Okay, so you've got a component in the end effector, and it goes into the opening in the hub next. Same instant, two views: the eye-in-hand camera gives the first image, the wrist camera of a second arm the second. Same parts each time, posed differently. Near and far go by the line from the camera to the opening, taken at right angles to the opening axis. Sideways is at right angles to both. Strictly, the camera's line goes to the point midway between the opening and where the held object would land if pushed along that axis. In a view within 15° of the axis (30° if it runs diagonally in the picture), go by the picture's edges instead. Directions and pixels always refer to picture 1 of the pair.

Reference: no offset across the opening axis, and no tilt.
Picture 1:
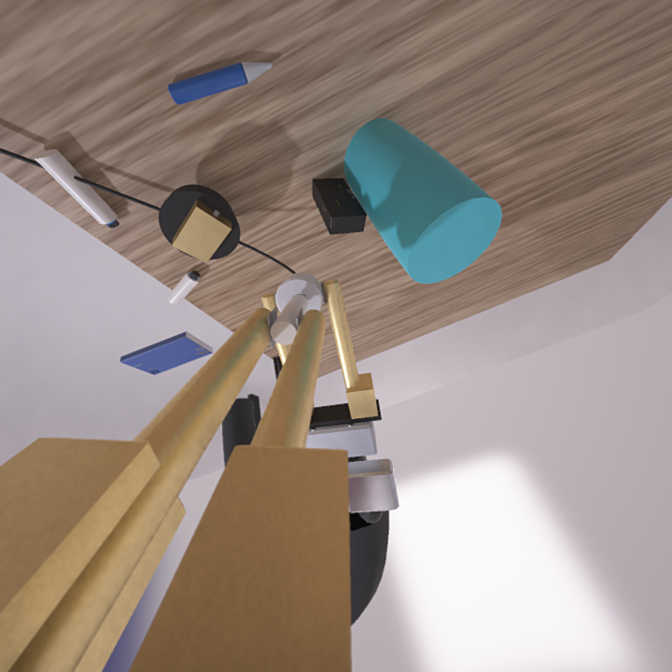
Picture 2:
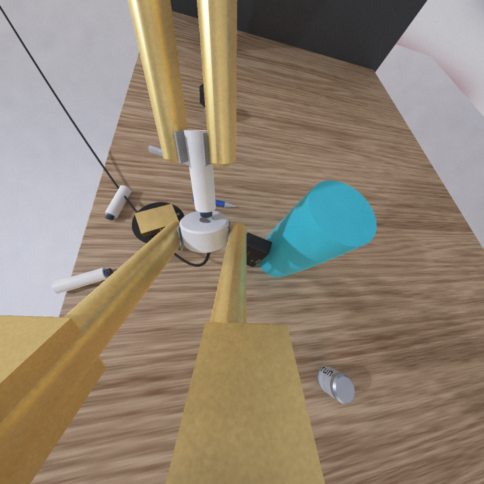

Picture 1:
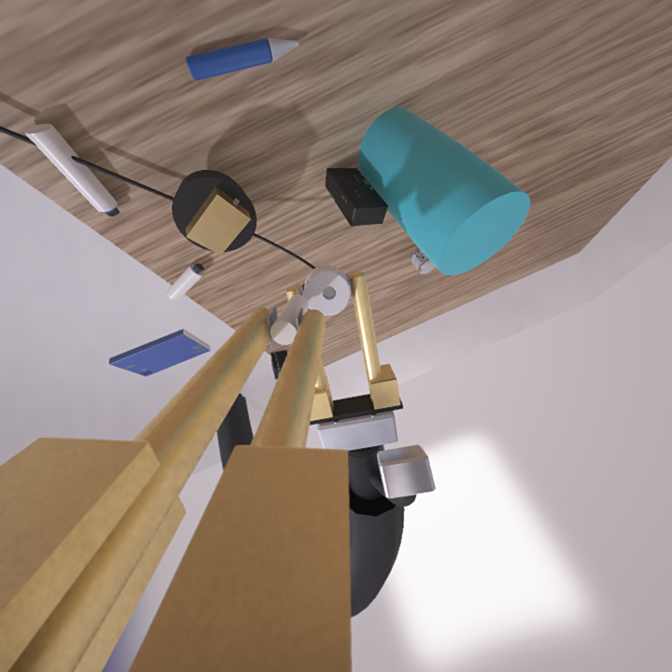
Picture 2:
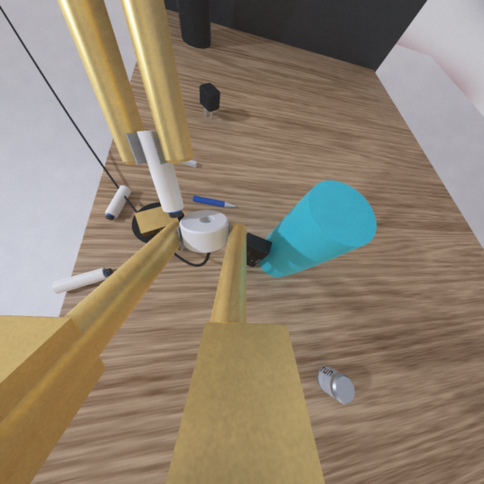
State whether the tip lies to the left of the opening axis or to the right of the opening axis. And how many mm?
20.5 mm left
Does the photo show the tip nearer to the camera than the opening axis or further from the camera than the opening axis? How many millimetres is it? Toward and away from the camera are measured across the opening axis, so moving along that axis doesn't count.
7.1 mm further
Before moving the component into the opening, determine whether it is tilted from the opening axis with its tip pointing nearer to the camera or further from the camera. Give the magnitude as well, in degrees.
1 degree further
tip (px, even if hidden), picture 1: [300, 301]

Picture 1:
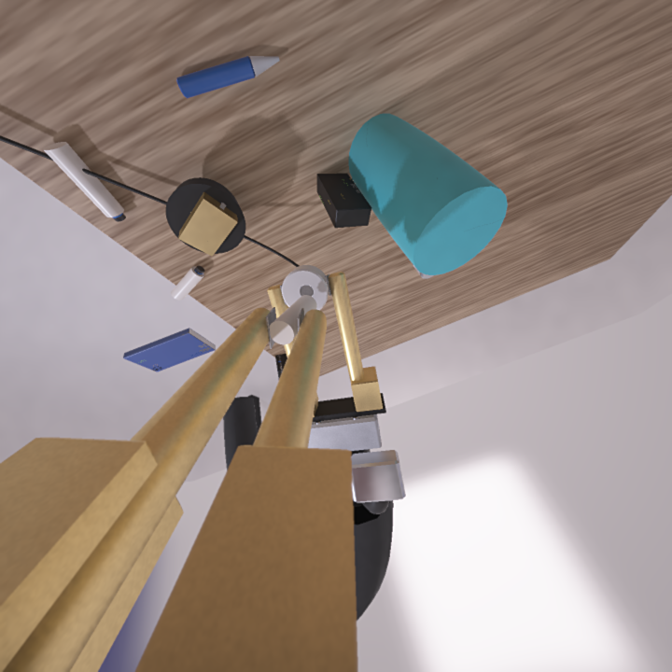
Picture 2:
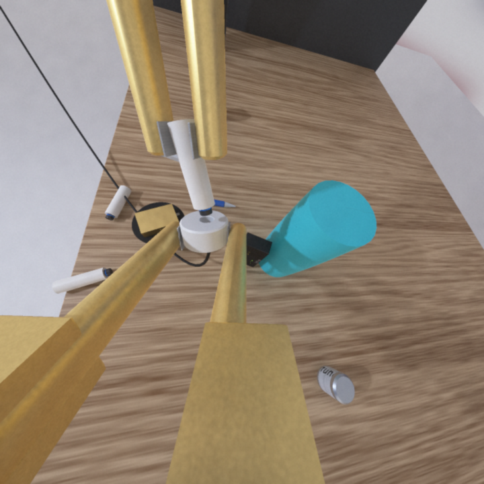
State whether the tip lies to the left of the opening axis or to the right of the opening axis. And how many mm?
4.9 mm right
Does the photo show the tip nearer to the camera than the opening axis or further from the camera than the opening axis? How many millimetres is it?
3.6 mm further
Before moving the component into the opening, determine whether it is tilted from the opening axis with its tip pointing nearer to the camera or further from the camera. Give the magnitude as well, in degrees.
4 degrees nearer
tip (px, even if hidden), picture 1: [309, 302]
